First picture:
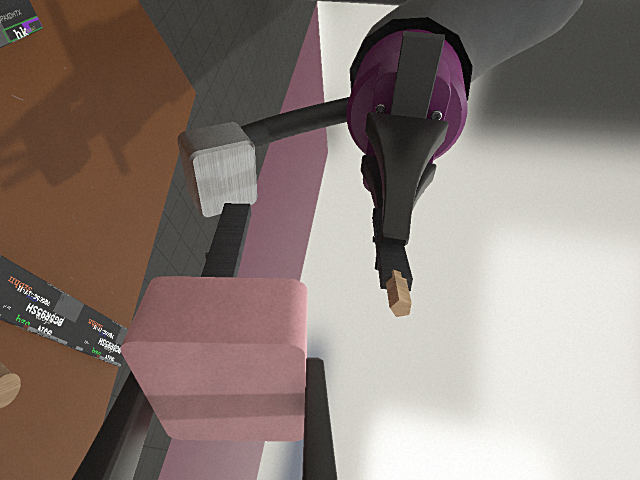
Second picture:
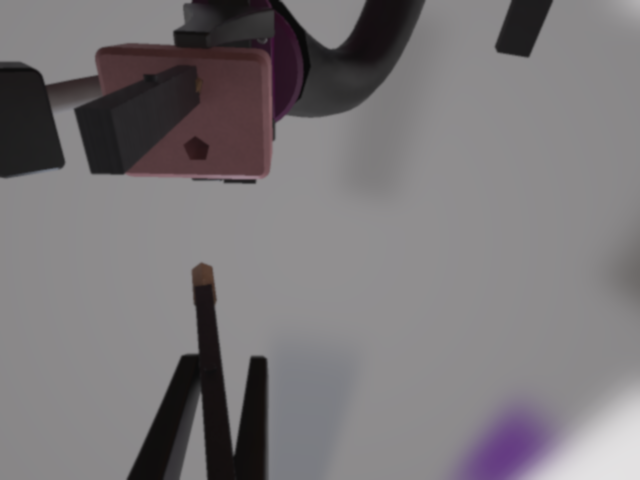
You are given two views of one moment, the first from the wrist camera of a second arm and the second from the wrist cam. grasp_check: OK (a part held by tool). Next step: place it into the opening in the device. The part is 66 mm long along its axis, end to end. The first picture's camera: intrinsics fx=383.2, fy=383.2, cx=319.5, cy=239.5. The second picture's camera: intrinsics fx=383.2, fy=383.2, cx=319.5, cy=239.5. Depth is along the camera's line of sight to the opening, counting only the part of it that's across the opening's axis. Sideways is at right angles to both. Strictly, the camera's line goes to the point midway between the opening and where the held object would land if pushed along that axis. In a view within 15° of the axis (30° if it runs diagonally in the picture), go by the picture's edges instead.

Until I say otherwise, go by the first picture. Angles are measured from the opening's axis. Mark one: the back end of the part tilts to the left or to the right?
right
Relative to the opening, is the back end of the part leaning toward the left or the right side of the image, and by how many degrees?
Toward the right side, 3 degrees
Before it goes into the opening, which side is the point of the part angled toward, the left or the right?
It's angled toward the left.
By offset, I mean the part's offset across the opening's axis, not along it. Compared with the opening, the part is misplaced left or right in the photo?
Right
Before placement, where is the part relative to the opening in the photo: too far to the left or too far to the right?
It's too far to the right.
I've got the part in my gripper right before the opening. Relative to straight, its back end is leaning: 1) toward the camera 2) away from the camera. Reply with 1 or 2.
2
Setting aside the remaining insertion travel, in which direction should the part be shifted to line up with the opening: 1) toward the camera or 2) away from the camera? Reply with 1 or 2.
1
